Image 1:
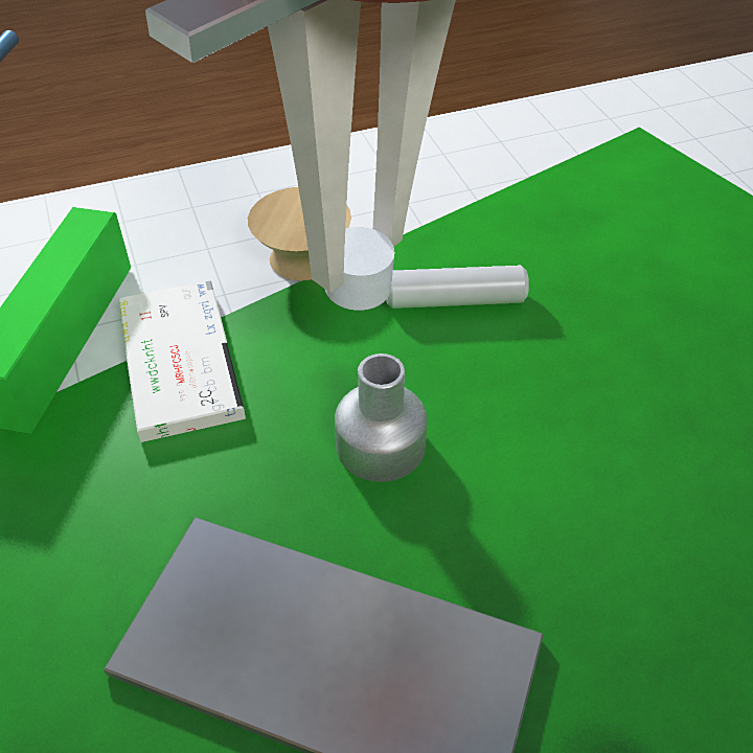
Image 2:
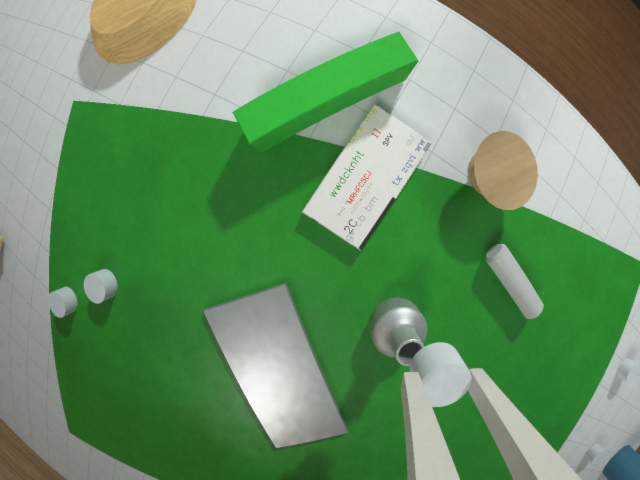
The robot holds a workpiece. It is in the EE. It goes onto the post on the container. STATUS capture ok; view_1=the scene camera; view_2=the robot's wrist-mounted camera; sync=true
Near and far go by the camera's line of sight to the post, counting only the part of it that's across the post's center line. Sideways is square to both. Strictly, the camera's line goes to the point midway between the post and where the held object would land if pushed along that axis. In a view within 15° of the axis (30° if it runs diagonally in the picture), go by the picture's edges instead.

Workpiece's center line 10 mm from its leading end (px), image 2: (441, 378)
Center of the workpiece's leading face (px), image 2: (434, 363)

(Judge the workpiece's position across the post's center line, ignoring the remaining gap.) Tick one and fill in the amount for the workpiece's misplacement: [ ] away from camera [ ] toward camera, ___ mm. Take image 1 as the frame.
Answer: Away from camera, 8.1 mm

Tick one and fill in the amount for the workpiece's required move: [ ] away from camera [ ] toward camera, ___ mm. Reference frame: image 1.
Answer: Toward camera, 8.1 mm
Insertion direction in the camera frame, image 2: [0.02, -0.14, 0.99]
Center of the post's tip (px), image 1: (381, 370)
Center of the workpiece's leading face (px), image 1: (357, 286)
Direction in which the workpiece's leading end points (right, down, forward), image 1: [-0.06, 0.62, 0.78]
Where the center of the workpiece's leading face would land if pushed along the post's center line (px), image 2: (415, 333)

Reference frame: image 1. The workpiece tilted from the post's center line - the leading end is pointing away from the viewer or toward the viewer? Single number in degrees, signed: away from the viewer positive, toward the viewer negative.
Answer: +4
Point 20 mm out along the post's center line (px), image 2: (421, 374)
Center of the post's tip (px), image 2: (410, 353)

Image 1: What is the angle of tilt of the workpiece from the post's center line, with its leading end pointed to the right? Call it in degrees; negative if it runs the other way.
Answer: -3
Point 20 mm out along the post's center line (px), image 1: (381, 326)
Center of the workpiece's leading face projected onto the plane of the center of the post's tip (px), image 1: (359, 352)
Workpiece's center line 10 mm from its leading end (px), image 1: (359, 262)
